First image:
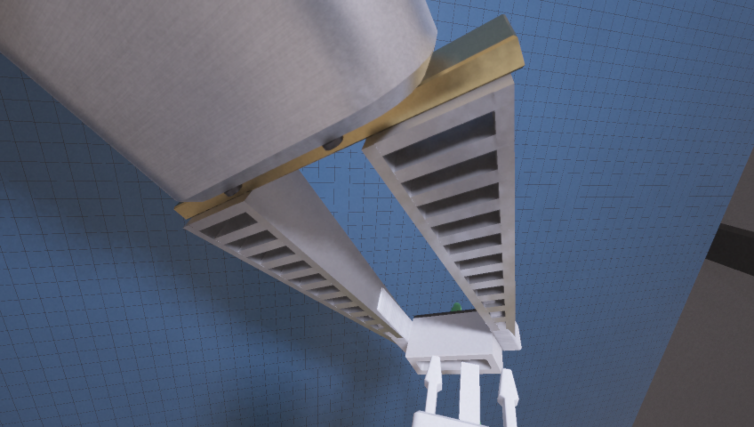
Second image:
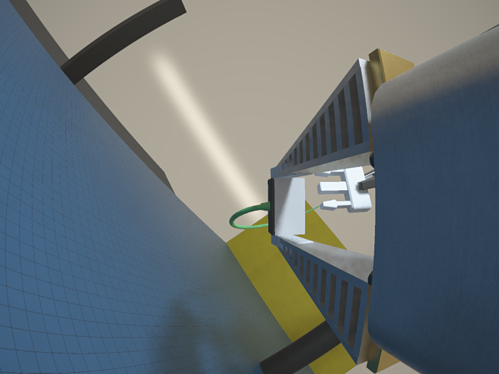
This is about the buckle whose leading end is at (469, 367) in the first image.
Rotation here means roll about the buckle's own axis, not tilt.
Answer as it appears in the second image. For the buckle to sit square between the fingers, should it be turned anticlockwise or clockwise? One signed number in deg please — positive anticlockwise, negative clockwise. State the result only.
-27
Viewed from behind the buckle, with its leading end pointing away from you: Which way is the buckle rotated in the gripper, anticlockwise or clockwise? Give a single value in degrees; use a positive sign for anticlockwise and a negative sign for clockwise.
-27
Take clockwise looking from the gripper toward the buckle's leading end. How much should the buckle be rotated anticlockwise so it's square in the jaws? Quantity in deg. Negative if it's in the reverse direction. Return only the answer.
27
